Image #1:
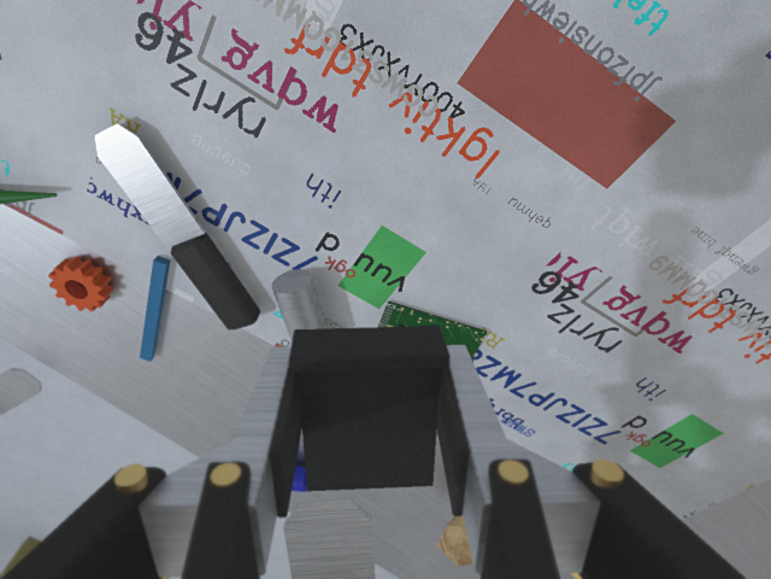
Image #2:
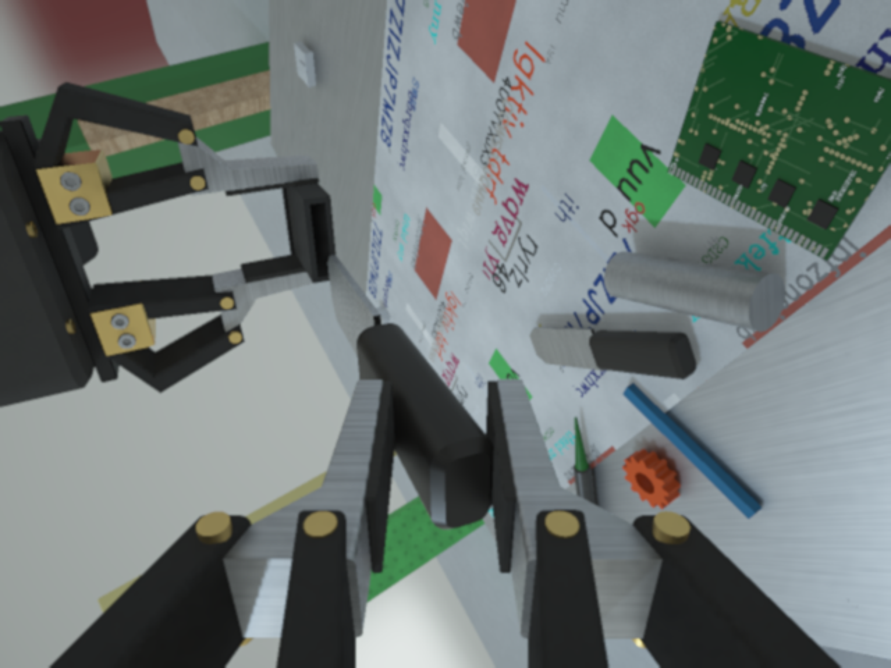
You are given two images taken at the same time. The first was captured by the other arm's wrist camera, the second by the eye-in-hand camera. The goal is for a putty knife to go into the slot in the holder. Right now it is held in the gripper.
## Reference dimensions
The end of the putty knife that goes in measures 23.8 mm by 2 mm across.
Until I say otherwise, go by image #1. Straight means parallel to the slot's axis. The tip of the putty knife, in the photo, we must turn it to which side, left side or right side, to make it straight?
right

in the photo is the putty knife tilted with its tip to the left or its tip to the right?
left

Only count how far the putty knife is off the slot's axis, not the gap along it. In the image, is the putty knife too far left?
Yes

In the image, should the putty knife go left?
No
